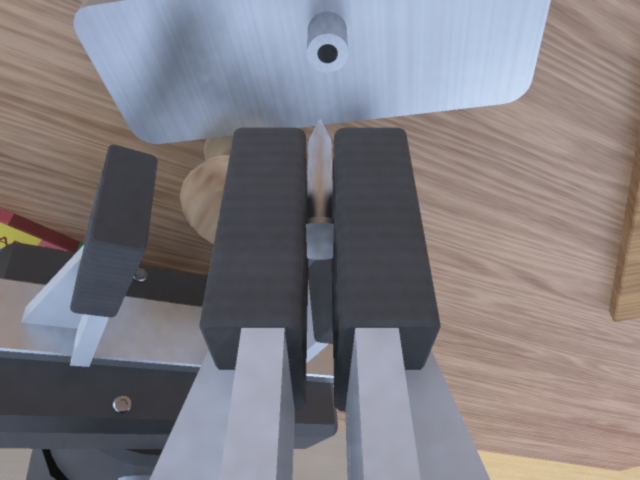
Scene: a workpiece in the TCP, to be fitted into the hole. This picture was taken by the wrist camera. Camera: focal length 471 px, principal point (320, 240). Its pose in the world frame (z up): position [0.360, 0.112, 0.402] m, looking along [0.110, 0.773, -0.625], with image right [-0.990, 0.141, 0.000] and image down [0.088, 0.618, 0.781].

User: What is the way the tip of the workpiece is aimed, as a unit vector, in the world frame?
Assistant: [0.00, 0.00, -1.00]
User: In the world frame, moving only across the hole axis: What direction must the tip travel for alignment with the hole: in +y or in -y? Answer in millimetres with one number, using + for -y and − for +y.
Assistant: -0.9
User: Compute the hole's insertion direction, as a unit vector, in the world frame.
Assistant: [0.00, 0.00, -1.00]
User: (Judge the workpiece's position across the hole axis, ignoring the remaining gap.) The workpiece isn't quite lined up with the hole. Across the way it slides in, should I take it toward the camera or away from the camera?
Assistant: away
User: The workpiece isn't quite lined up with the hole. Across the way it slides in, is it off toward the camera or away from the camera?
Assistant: toward
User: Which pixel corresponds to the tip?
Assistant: (320, 120)
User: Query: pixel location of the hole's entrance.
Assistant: (327, 53)
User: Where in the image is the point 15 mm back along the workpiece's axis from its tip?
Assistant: (320, 178)
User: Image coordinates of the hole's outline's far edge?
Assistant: (327, 63)
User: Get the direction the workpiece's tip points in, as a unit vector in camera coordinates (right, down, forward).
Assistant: [0.00, -0.78, 0.62]
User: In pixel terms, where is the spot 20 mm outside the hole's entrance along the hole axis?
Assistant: (328, 110)
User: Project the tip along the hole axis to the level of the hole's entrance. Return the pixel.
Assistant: (320, 50)
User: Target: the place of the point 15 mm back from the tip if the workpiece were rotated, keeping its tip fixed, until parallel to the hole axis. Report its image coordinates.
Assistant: (320, 178)
